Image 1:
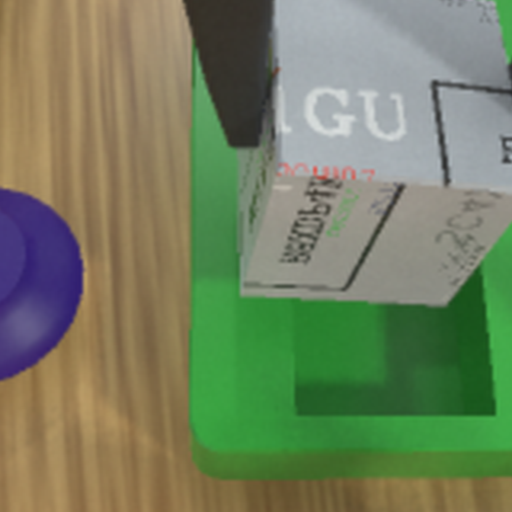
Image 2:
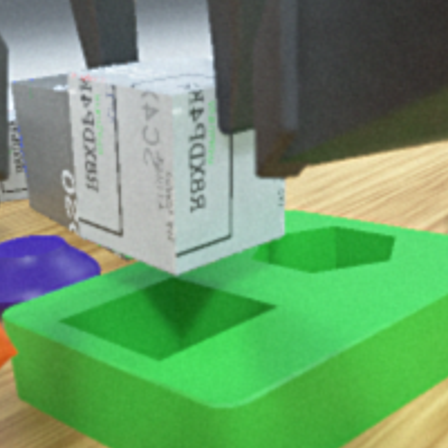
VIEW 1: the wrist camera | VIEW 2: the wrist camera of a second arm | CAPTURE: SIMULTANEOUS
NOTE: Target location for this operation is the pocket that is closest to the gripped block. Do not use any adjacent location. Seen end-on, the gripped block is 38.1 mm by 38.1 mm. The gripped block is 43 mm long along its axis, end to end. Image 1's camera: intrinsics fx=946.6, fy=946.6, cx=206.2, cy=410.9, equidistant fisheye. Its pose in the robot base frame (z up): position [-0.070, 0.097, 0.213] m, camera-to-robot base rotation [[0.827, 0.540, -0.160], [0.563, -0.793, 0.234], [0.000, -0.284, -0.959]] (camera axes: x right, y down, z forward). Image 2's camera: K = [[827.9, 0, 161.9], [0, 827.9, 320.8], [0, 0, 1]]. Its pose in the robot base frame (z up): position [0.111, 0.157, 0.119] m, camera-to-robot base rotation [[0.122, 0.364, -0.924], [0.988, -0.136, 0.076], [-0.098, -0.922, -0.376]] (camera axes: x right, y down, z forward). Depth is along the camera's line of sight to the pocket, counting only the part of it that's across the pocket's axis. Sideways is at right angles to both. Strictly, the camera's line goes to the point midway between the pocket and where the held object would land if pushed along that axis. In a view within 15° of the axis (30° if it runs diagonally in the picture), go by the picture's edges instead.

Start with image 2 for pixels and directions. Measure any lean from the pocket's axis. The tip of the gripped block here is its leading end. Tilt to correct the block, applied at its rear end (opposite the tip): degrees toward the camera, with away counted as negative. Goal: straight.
-4°
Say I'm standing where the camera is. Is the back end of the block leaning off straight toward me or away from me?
Toward
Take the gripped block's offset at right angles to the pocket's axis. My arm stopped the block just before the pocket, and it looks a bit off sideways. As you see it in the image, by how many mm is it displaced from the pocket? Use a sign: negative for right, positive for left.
-6 mm
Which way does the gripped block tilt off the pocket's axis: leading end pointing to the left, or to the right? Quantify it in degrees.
4° left
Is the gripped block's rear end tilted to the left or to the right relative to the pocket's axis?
right
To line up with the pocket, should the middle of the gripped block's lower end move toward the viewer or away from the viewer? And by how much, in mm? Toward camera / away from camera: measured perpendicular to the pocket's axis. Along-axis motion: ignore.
20 mm toward
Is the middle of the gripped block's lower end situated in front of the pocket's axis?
no
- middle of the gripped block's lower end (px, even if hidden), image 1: [338, 209]
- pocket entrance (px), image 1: [392, 319]
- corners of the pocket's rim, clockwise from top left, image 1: [289, 228], [477, 233], [496, 416], [295, 416]
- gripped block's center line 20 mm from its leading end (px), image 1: [363, 153]
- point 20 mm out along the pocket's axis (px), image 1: [412, 277]
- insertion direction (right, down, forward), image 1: [0.00, 0.28, 0.96]
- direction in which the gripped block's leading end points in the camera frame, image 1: [-0.09, 0.29, 0.95]
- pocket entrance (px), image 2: [166, 313]
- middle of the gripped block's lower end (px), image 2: [181, 237]
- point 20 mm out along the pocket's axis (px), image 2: [158, 236]
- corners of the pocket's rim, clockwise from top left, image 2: [57, 321], [172, 276], [279, 306], [159, 361]
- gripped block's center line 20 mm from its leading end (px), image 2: [179, 163]
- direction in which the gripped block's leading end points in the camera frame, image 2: [0.03, 0.90, 0.43]
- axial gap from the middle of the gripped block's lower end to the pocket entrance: 13 mm
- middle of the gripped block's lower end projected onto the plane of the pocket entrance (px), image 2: [185, 285]
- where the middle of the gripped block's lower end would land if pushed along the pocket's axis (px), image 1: [329, 241]
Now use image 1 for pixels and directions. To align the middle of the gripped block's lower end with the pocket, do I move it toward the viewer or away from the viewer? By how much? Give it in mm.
12 mm toward
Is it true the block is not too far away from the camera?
No
